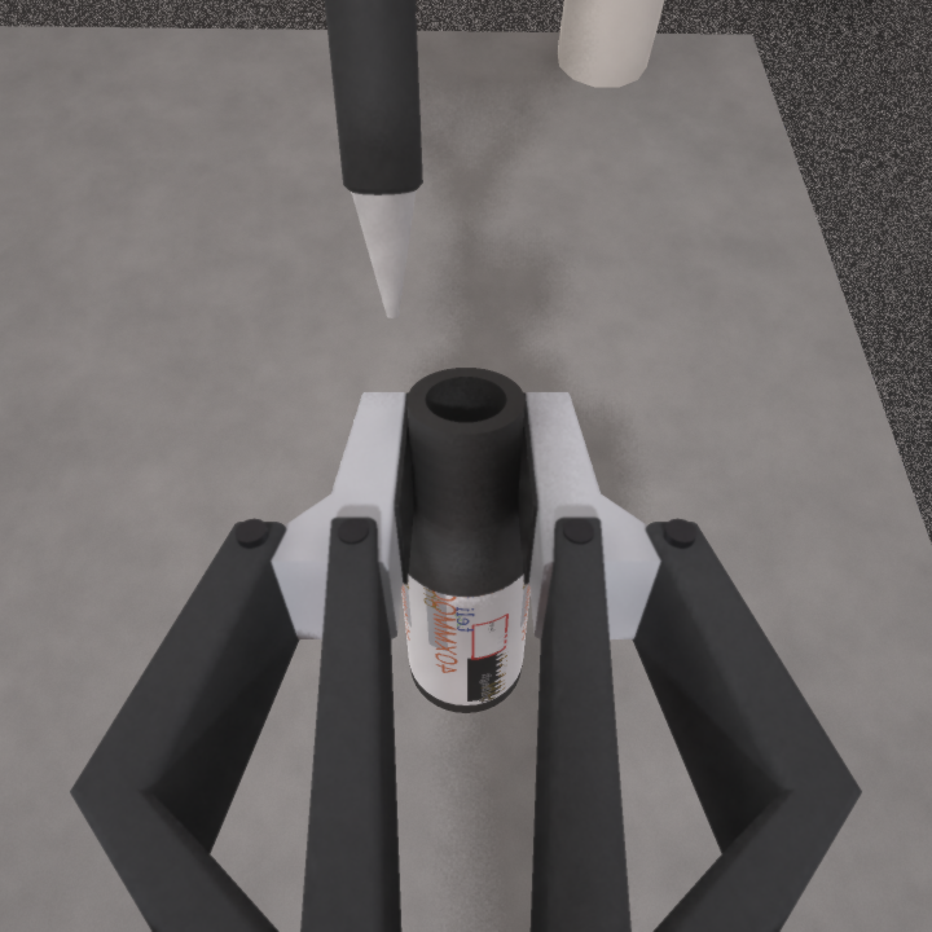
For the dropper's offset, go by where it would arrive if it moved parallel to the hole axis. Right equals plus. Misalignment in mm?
-13 mm
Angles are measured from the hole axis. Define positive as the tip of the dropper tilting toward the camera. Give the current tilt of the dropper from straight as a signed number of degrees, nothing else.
8
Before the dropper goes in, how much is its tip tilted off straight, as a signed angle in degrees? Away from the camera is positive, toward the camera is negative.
-8°
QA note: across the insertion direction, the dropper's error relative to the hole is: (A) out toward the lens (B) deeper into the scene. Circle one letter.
B
